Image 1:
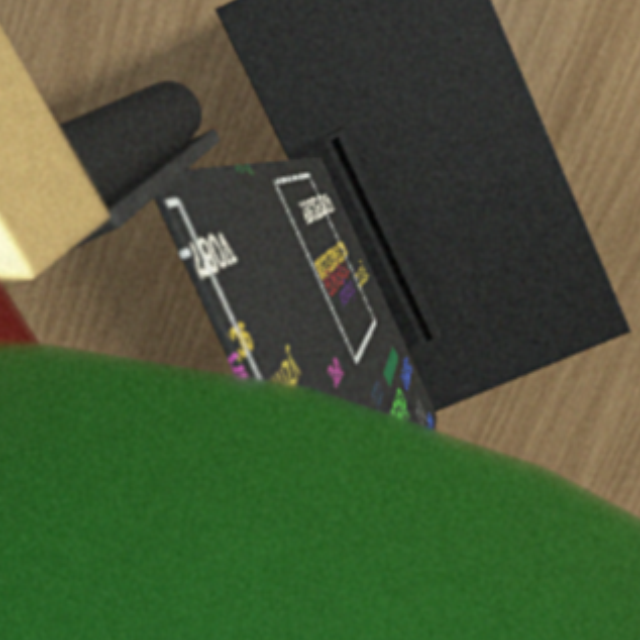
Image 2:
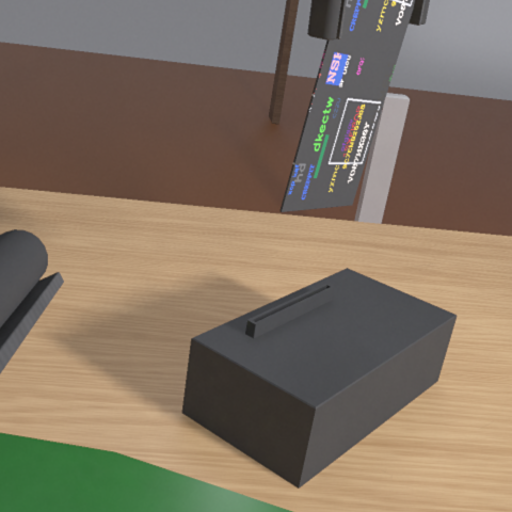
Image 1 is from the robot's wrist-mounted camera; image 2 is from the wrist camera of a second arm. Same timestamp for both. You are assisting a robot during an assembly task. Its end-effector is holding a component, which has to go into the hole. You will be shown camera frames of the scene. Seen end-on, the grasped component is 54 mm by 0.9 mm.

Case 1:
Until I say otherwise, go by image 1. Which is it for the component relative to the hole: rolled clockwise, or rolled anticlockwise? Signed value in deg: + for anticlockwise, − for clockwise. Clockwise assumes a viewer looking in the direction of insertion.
0

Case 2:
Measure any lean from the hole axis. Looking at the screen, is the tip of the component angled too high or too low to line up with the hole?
Too low

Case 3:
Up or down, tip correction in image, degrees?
Up 8°

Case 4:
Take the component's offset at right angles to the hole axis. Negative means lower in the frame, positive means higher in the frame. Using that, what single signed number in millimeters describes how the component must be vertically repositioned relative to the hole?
-2.5 mm

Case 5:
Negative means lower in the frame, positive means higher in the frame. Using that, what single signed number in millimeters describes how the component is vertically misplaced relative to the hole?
+2.5 mm

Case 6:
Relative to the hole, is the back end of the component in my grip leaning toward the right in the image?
No

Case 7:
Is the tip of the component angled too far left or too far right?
Too far right

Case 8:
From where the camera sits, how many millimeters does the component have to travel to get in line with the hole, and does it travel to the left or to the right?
1.3 mm, to the left
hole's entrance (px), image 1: (383, 242)
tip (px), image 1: (377, 288)
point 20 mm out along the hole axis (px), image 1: (378, 265)
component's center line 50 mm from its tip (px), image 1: (339, 354)
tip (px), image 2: (318, 208)
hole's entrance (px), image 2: (293, 302)
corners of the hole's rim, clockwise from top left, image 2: (251, 320), (326, 285), (330, 286), (255, 322)
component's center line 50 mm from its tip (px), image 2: (354, 85)
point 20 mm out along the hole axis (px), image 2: (301, 260)
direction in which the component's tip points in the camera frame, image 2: [-0.23, 0.91, 0.34]
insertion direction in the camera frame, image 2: [-0.12, 0.90, 0.43]
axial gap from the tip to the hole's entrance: 43.6 mm
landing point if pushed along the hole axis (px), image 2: (300, 303)
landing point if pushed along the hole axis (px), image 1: (388, 232)

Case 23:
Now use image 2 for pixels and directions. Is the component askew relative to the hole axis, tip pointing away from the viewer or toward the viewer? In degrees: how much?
toward, 6°
